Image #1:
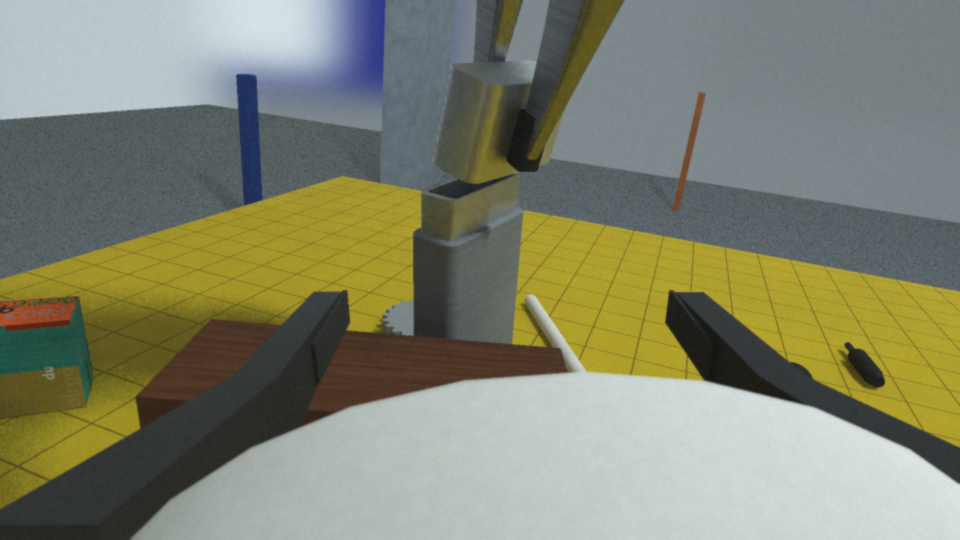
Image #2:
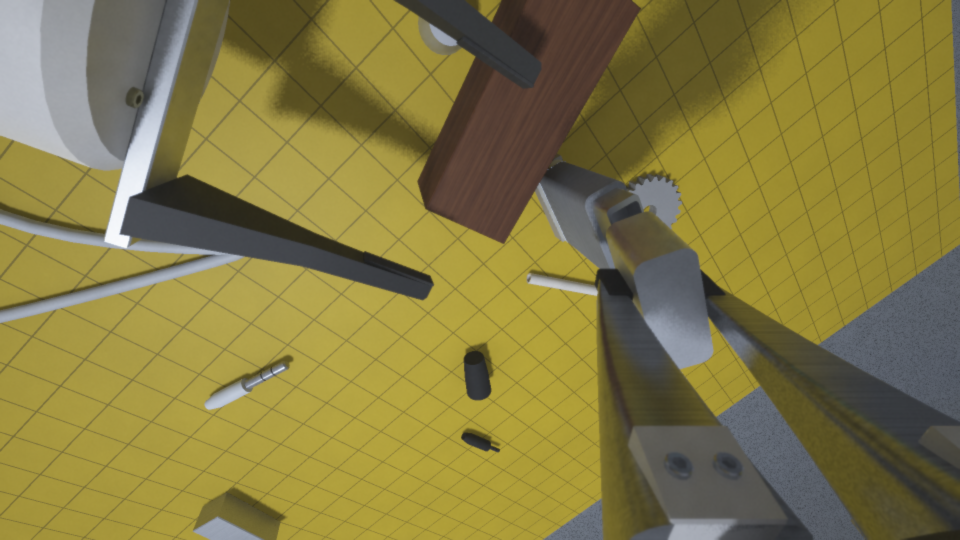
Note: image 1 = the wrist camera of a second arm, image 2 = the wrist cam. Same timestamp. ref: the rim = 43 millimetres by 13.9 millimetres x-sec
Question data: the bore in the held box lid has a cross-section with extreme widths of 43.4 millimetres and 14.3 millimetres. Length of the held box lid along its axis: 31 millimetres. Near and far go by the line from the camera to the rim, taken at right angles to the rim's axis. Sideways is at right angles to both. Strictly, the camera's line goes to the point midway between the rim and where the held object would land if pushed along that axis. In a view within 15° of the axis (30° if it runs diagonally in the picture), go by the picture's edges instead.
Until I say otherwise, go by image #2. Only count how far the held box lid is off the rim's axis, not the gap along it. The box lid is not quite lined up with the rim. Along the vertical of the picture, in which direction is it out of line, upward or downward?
Downward
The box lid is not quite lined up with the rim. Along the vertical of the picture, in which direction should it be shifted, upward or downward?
Upward
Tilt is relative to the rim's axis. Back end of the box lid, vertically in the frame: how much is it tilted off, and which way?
11°, down
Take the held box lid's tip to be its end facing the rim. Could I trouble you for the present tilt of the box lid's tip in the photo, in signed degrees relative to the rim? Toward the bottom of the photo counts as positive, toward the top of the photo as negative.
-11°
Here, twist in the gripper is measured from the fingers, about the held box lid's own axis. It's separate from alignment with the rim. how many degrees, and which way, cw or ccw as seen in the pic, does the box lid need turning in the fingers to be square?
23° cw
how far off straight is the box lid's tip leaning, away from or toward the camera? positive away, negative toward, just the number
+6°
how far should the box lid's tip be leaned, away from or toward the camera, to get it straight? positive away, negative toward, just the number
-6°
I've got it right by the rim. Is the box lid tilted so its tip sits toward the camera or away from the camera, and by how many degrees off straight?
Tip away from the camera, 6°
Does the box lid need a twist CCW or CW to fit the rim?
It needs a 5° twist CCW.
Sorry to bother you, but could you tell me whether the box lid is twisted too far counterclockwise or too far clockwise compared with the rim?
Clockwise
